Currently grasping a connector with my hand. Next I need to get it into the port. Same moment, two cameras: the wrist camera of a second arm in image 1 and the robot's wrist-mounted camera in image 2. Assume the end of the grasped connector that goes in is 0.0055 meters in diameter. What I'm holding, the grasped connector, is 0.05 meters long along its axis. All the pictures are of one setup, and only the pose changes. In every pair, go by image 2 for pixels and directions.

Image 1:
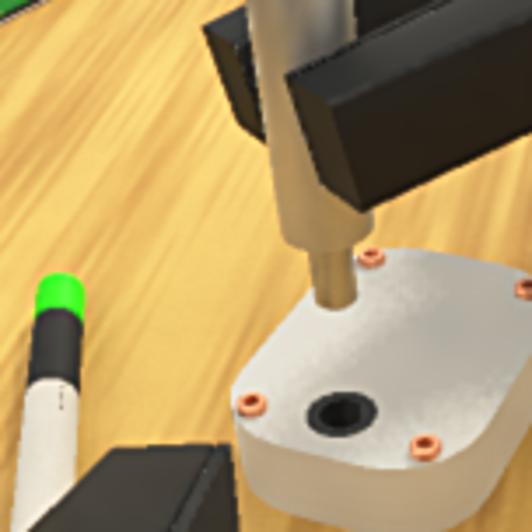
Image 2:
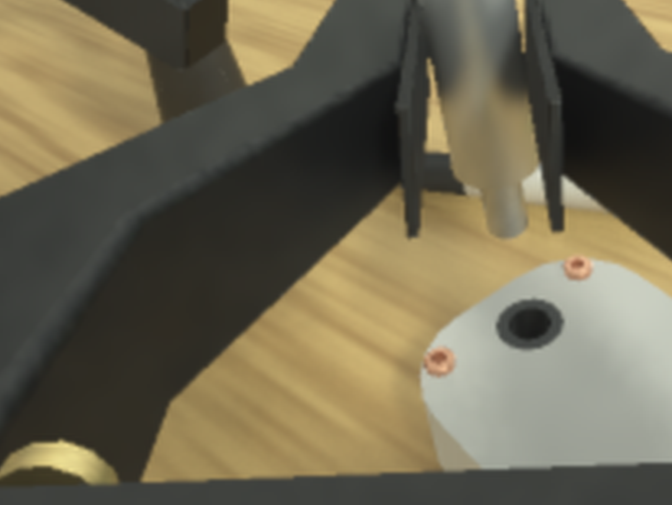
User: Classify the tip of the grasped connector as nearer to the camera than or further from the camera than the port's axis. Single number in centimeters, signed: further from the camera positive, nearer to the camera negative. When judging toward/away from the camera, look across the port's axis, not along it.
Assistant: -0.10

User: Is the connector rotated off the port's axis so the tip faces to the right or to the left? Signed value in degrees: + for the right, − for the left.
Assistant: 0

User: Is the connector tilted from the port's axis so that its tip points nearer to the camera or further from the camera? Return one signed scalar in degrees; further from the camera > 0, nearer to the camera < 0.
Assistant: 0
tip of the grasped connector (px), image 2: (508, 229)
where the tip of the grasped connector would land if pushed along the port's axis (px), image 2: (526, 329)
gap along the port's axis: 1.79 cm

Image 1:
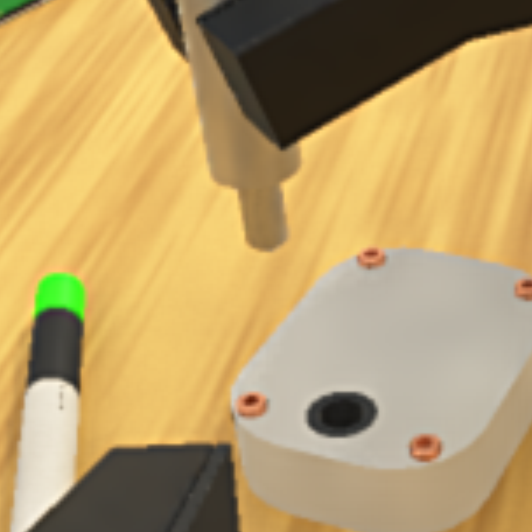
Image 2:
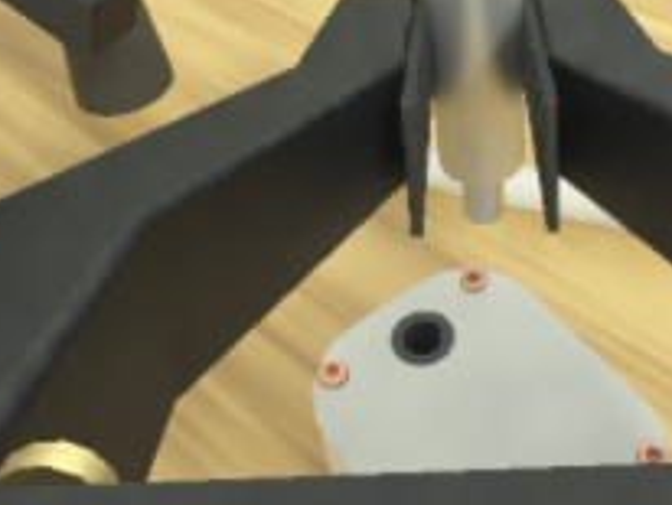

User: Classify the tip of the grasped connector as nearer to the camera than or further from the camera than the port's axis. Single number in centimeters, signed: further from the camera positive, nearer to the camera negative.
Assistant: 0.20

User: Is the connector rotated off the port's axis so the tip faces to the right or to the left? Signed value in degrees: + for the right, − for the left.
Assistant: -1

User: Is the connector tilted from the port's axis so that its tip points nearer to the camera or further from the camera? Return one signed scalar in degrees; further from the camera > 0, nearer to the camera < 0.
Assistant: 0
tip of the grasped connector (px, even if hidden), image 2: (484, 214)
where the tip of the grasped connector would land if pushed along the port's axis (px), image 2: (491, 318)
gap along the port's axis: 2.22 cm

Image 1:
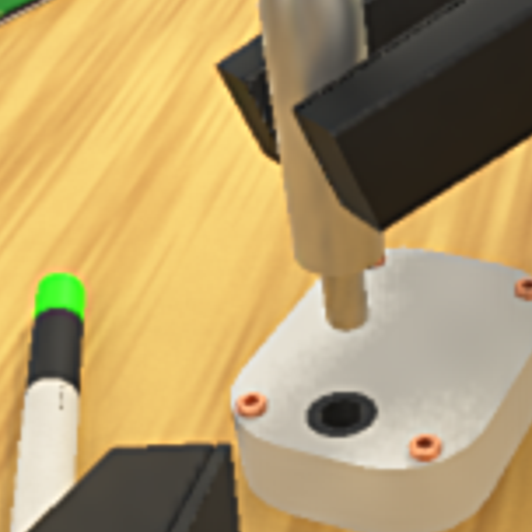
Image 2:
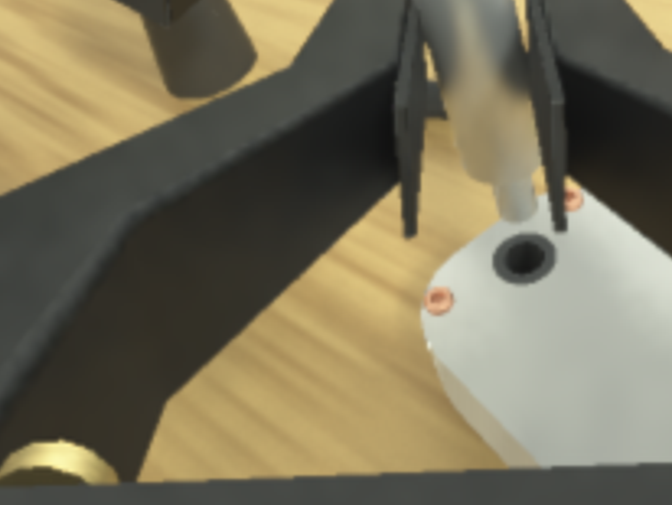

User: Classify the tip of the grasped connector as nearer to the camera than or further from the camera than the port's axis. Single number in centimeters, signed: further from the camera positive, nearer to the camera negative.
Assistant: -0.32

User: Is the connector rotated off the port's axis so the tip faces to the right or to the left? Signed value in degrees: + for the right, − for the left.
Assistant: 0

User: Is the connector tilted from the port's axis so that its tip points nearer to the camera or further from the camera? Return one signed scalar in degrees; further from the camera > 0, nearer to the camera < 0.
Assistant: 0
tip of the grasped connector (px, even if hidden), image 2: (519, 211)
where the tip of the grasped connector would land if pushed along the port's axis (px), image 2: (535, 273)
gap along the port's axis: 1.28 cm

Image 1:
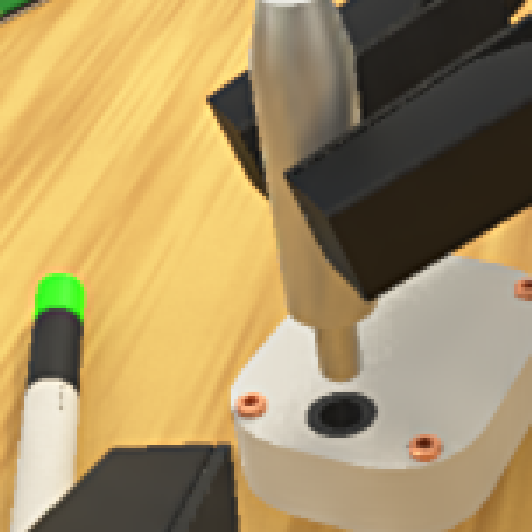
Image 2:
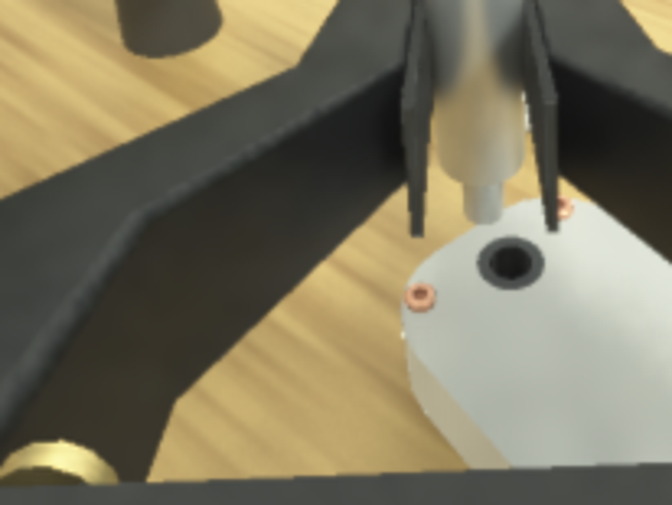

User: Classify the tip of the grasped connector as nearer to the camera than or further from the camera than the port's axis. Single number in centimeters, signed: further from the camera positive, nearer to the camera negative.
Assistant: 0.06

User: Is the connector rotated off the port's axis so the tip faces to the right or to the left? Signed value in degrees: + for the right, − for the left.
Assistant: 0

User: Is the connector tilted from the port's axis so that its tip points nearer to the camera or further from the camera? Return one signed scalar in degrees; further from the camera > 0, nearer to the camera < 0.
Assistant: 0
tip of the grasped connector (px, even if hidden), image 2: (484, 214)
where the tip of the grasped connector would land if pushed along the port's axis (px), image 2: (486, 260)
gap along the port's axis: 0.93 cm

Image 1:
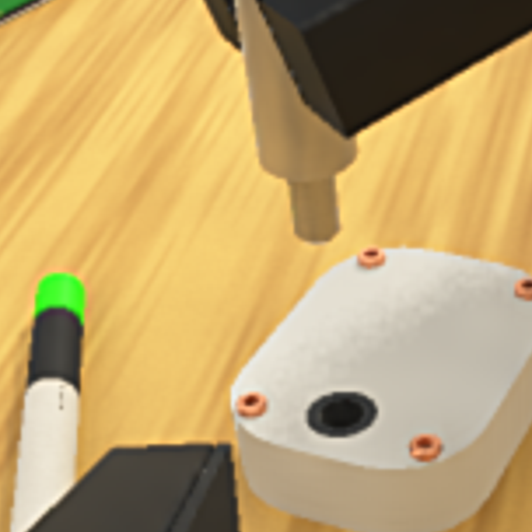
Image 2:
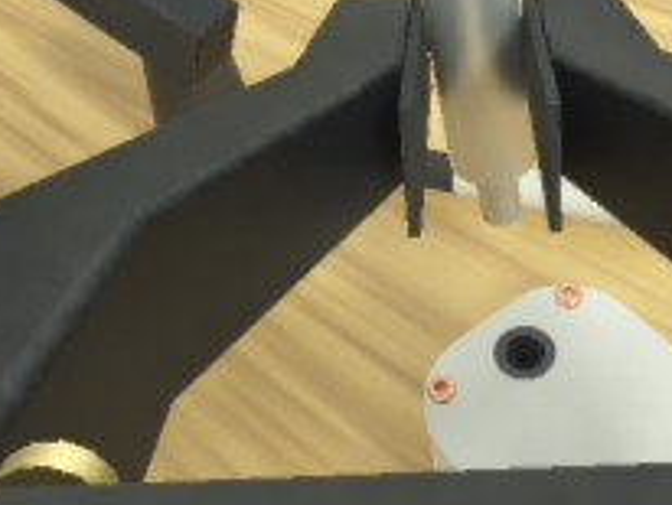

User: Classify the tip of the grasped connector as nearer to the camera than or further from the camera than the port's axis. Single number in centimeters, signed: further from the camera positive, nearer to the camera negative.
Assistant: 0.06

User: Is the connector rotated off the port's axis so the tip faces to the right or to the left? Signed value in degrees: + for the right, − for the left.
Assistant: 2

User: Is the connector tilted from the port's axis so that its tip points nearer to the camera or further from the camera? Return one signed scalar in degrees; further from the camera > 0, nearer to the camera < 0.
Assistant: -1
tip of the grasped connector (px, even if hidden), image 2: (502, 215)
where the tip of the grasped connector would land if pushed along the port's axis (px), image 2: (514, 349)
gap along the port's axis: 2.89 cm

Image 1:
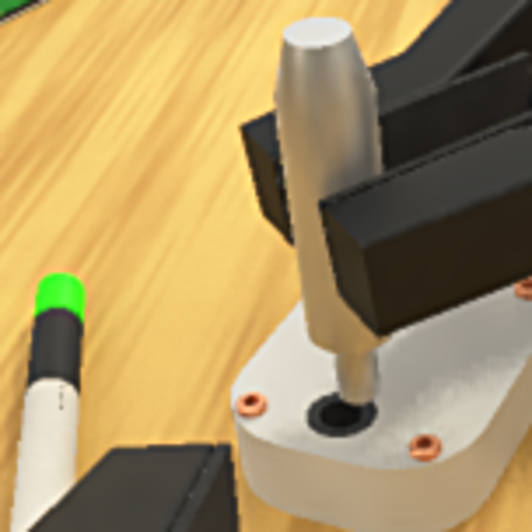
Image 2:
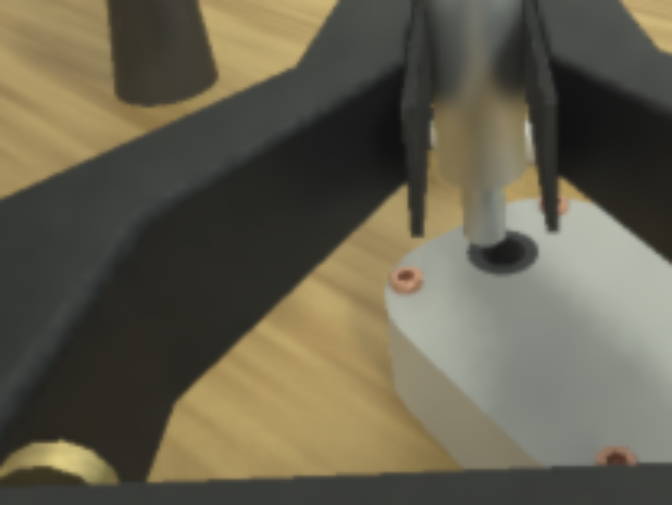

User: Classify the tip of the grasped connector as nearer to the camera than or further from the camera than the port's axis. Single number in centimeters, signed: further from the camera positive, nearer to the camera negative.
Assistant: -0.20

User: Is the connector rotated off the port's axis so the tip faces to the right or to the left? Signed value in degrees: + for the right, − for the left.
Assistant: 0

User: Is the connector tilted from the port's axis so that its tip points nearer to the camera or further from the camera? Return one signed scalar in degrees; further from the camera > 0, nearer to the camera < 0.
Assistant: 0
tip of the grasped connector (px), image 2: (485, 237)
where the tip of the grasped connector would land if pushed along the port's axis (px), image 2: (486, 261)
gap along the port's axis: 0.38 cm
